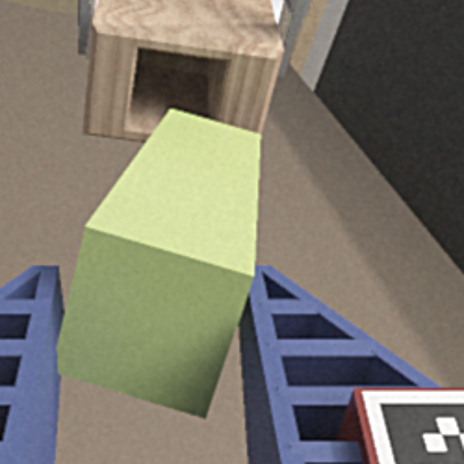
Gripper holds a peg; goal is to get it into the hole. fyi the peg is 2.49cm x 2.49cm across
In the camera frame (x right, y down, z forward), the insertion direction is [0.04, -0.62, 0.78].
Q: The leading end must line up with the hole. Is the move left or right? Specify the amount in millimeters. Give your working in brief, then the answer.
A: Leading end at (202, 165), hole at (175, 96)
Gap along the axis ≈ 20.1 mm
Pushed straight in, it lands at (201, 127)
Its miss has a component of 25.5 px right
Scale that way ≈ 3.46 px/mm
Offset = 25.5 / 3.46 = 7.4 mm
So: Left, 7.4 mm

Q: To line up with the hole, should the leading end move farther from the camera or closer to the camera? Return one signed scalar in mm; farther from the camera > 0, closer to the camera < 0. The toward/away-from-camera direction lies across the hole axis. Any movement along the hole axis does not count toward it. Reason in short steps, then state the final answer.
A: Leading end at (202, 165), hole at (175, 96)
Gap along the axis ≈ 20.1 mm
Pushed straight in, it lands at (201, 127)
Its miss has a component of 31.8 px farther from the camera
Scale that way ≈ 3.05 px/mm
Offset = 31.8 / 3.05 = 10.4 mm
So: -10.4

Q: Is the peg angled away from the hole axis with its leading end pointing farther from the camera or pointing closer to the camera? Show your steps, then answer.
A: Leading end at (202, 165)
50 mm back along its center line: (182, 223)
If it were straight, that would be at (207, 291)
The difference has a component of 58.6 px closer to the camera
At about 3.55 px/mm, that's 58.6 / 3.55 = 16.5 mm
Its rear end leans asin(16.5 / 50) = 19° that way, so its leading end points farther from the camera
So: Farther

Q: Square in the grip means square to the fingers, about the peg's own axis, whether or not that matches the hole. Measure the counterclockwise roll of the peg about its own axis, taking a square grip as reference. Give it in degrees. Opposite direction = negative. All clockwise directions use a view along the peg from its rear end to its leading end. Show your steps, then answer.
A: Across its leading end, its midline runs from (159, 152) to (246, 178)
Square in the fingers, that would run from (157, 163) to (248, 167)
So it's rolled about 14° clockwise
So: -14

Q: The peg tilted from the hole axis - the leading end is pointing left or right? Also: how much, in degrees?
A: Right, 6°

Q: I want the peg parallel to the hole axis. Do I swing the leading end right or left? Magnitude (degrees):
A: Left, 6°

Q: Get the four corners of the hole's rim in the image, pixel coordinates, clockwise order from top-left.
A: (137, 48), (228, 62), (210, 139), (126, 128)

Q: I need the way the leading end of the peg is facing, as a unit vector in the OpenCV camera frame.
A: [0.15, -0.33, 0.93]

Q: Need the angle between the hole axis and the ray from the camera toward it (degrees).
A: 28°
